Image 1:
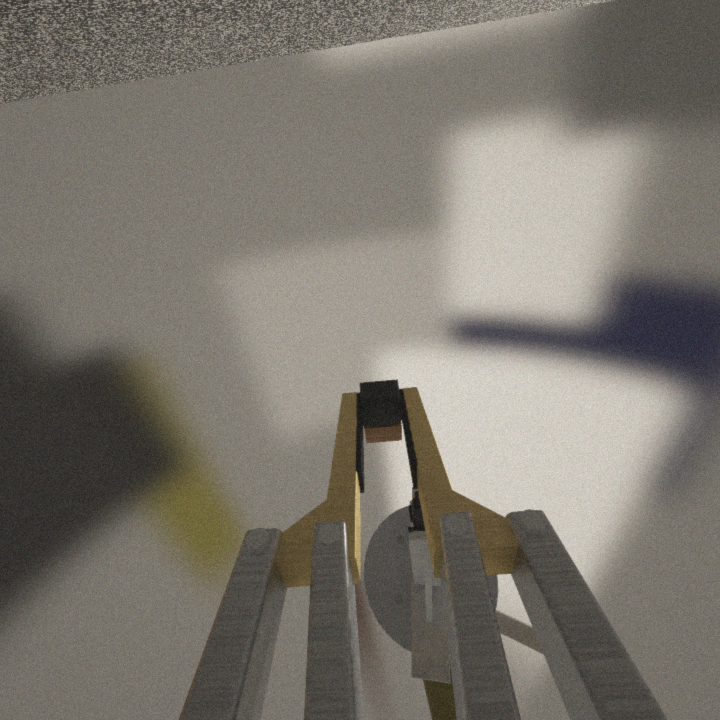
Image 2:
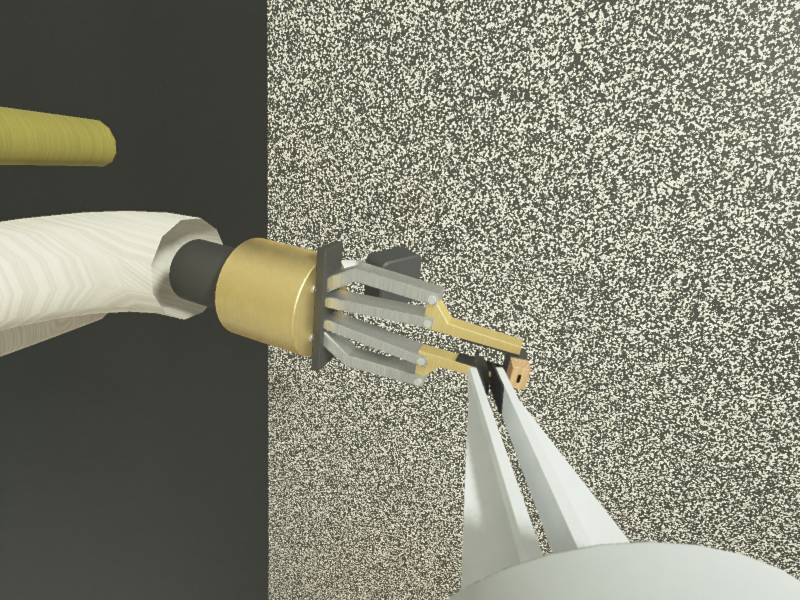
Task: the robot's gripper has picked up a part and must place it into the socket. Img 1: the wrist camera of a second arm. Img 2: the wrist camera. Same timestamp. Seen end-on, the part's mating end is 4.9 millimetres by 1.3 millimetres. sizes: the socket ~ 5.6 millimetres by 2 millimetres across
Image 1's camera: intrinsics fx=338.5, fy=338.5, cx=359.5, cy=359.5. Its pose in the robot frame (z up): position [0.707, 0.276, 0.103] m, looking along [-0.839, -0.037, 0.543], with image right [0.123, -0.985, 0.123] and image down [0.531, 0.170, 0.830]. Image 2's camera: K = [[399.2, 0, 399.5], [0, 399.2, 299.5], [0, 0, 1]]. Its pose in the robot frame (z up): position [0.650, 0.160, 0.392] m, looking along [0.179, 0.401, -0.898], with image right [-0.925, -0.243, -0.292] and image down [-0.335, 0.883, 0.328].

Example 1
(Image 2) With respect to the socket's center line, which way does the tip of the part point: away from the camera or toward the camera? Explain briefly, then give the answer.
If it were straight, the part would be seen about 30° from end-on
It's seen about 27° from end-on
Its tail end leans 30 - 27 = 3° toward the camera, so its tip points away from the camera
Answer: away
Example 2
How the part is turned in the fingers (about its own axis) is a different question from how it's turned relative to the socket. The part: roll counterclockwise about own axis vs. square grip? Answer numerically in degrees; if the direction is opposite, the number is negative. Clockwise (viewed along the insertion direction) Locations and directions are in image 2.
-5
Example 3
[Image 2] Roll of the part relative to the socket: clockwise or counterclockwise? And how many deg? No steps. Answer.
3 degrees counterclockwise
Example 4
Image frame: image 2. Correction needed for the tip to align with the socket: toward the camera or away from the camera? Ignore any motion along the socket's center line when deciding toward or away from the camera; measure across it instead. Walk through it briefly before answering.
Image 2: tip at (476, 353), socket at (518, 378)
Image 1: tip at (421, 492), socket at (383, 431)
Let g be the gap along the axis, d the offset away from image 2's camera, and s the offset to the right in image 2
s ≈ -19.4 mm
In image 2 it looks -16.5 mm out along the axis: 0.56 g + 0.83 d + 0.06 s = -16.5
In image 1 it looks 20.3 mm out along the axis: 0.58 g - 0.29 d - 0.76 s = 20.3
Solving: g = 0.3 mm, d = -18.6 mm
Answer: away
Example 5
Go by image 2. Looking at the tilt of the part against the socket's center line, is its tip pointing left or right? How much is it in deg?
4 degrees left
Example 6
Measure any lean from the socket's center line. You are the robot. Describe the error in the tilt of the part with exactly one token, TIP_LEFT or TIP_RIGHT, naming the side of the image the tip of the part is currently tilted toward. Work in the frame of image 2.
TIP_LEFT
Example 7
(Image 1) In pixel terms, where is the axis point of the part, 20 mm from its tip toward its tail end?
(423, 515)
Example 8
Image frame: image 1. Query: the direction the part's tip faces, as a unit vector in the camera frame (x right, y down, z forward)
[-0.16, -0.69, -0.71]
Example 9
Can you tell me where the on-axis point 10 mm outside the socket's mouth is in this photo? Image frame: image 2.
(521, 389)
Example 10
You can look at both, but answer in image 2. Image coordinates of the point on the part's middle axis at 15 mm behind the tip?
(479, 367)
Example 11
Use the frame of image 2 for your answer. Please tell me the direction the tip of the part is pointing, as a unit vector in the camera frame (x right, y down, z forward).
[0.08, -0.33, 0.94]
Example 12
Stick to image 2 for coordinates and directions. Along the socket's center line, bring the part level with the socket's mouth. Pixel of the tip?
(476, 353)
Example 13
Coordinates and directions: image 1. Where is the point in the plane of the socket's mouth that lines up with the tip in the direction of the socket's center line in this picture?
(421, 492)
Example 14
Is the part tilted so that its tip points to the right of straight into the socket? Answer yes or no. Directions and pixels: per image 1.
no
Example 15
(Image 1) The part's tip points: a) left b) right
a
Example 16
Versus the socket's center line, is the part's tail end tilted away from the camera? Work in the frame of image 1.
yes
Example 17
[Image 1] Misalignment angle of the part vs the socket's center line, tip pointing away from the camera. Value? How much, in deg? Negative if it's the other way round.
-3
